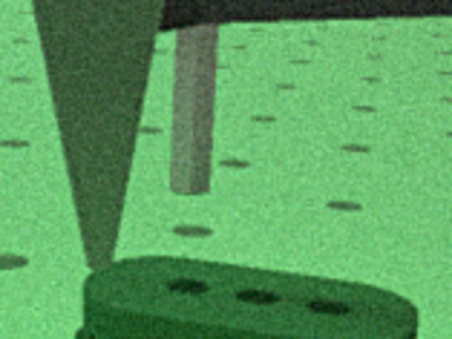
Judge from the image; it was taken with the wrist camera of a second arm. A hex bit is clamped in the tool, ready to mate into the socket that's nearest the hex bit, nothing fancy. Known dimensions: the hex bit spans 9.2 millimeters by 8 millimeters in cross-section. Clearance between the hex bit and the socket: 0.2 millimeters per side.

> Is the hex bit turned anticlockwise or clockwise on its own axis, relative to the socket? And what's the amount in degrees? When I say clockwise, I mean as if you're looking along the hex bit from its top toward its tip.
Can't tell exactly from this view: probably between 21 deg clockwise and 8 deg anticlockwise. A closer look or another angle would help.

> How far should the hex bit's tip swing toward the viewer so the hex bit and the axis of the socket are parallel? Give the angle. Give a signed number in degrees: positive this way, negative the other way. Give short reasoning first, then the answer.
If it were straight, the hex bit would be seen about 74° from end-on
It's seen about 74° from end-on
Its top leans 74 - 74 = 0°
So: 0
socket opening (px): (189, 285)
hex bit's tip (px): (189, 190)
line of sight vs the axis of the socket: 69 deg
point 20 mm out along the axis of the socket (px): (193, 190)
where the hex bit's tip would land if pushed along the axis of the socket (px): (185, 282)
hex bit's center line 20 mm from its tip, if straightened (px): (194, 89)
